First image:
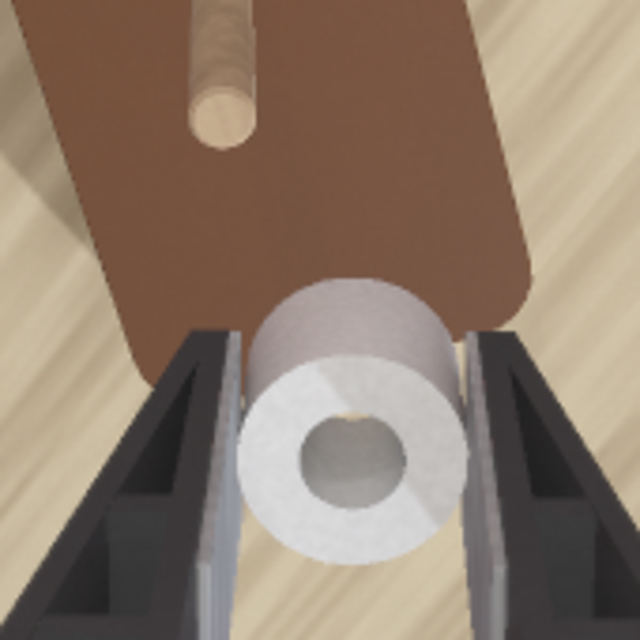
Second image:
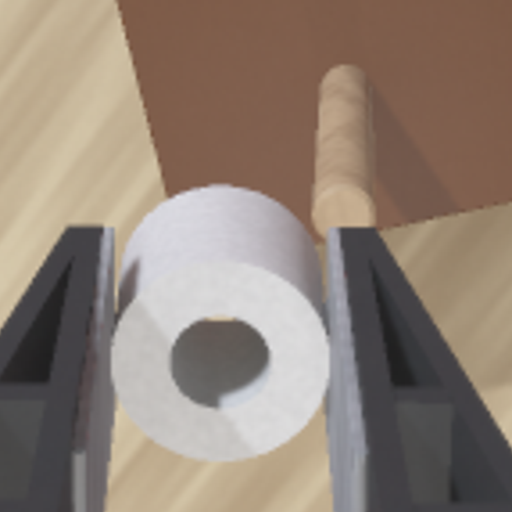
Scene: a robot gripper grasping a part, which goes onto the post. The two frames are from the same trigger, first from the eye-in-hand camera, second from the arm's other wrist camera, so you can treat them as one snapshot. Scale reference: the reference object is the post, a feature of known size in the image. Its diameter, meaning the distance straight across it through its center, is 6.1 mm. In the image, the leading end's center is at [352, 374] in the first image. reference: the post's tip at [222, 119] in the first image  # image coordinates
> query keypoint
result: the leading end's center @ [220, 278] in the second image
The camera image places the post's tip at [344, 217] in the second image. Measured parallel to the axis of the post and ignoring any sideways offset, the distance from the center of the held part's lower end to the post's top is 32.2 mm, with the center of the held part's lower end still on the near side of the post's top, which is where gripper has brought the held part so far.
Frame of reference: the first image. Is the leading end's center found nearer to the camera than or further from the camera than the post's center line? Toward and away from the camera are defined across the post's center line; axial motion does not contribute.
Further
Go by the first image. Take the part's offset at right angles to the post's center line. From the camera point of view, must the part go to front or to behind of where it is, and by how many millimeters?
To front, 6 mm
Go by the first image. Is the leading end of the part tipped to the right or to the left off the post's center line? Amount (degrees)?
Right, 3 degrees
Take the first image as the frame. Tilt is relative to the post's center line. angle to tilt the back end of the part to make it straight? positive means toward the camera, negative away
-7°
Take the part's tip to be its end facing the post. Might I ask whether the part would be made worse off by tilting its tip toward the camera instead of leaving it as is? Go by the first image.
No
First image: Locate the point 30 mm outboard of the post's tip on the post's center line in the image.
[222, 296]
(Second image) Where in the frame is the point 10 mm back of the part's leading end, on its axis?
[220, 342]
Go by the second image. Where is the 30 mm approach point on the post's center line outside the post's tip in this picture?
[342, 340]
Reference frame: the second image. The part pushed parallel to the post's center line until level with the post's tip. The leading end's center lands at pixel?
[244, 156]
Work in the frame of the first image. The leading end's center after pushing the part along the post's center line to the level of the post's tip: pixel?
[330, 174]
